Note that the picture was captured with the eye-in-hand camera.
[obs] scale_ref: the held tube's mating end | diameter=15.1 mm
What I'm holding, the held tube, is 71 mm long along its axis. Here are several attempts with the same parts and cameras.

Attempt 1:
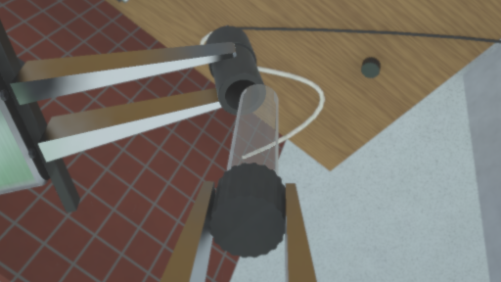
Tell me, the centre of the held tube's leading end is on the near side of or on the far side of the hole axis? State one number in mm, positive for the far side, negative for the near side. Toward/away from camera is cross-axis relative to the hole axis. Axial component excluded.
-13.5
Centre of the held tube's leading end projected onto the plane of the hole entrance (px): [246, 66]

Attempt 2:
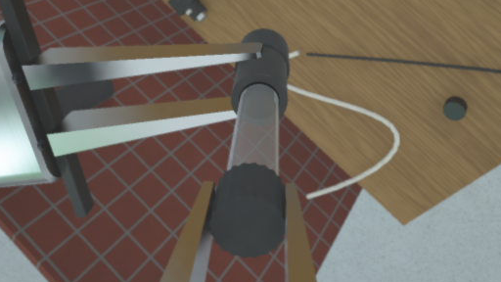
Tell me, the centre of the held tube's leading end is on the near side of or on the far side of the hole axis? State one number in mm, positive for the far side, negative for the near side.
0.0
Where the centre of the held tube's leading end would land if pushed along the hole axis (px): [259, 100]

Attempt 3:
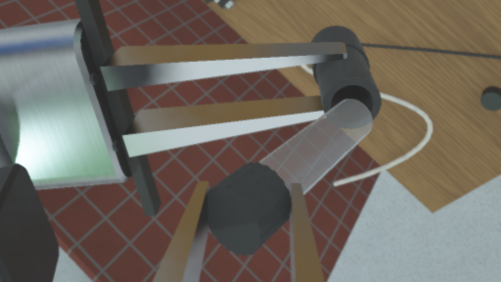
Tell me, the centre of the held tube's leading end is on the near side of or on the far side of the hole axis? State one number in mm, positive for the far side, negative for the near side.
1.7
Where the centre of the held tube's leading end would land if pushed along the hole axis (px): [351, 108]

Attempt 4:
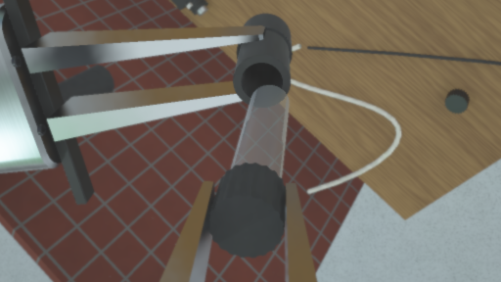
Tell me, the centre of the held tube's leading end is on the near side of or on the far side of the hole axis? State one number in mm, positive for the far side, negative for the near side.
7.9
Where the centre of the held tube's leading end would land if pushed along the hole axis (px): [270, 101]

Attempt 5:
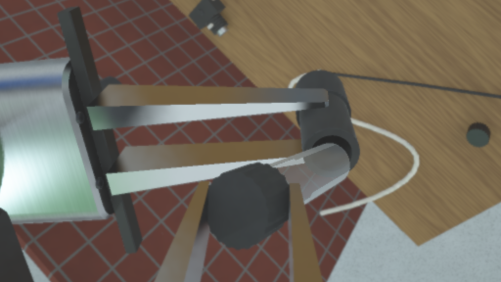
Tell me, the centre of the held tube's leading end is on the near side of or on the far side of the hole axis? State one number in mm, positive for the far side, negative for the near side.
1.5
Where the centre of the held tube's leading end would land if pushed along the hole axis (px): [330, 157]

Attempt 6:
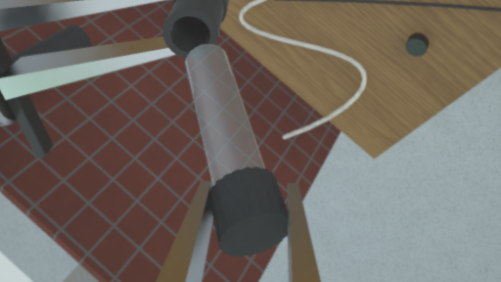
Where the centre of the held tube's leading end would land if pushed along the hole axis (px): [211, 35]

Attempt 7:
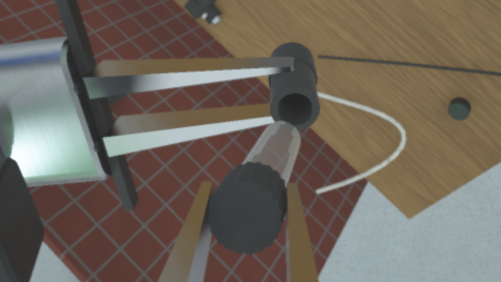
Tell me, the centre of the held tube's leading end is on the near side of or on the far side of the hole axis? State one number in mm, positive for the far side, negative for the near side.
-0.5
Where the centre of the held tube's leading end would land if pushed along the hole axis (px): [281, 109]
